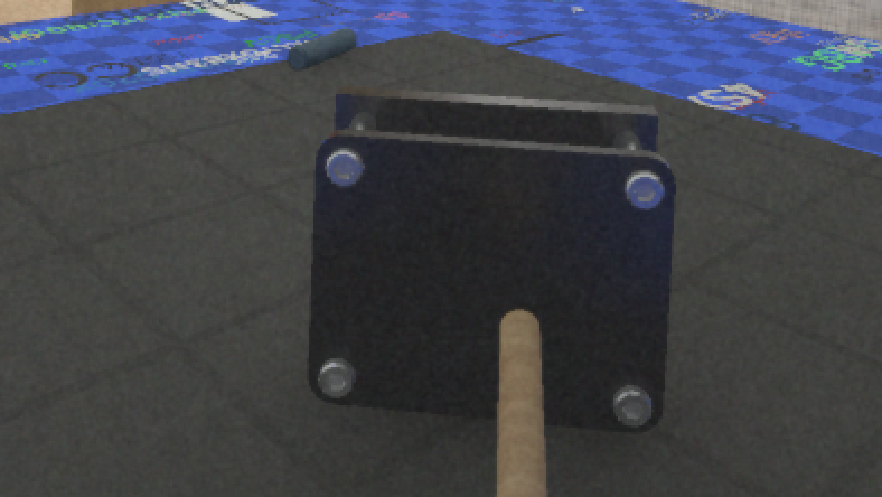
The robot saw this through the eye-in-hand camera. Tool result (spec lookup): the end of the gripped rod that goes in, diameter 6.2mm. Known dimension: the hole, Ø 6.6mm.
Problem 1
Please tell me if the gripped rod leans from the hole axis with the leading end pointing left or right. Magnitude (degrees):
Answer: 1° right

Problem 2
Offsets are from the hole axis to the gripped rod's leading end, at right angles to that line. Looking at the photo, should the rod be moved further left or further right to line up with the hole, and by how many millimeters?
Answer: Further left, 12.9 mm

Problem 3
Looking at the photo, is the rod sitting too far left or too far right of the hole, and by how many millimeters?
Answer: Too far right, 12.9 mm

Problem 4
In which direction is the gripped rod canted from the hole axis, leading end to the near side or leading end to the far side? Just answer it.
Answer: Near side

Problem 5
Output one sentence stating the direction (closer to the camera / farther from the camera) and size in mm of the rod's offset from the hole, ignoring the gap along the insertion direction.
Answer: The rod is 3.2 mm farther from the camera.
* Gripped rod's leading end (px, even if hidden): [520, 326]
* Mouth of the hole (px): [446, 247]
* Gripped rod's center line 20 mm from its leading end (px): [521, 421]
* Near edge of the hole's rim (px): [446, 229]
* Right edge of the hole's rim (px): [464, 248]
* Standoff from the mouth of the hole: 17.6 mm
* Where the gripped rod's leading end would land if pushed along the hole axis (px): [518, 270]
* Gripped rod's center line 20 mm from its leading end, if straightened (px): [523, 409]
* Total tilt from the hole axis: 5°
